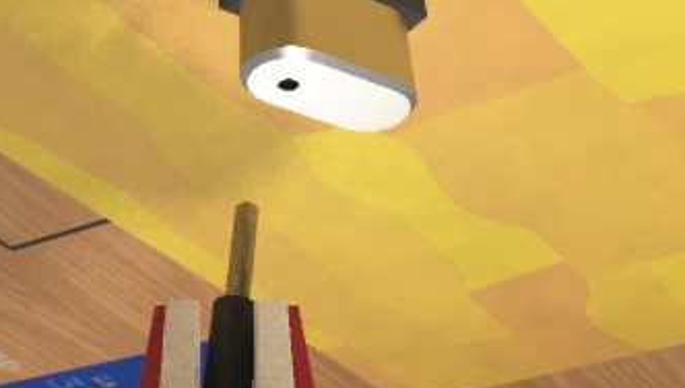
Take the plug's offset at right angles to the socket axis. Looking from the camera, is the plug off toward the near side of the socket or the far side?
Near side
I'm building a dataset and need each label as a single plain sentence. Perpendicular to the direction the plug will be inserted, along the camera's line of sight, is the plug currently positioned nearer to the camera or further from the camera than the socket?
It is positioned nearer to the camera.
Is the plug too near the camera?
Yes
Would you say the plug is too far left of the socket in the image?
Yes
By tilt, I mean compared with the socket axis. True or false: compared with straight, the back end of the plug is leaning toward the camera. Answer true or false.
true
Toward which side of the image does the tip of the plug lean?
Right
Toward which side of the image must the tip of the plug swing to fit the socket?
Left
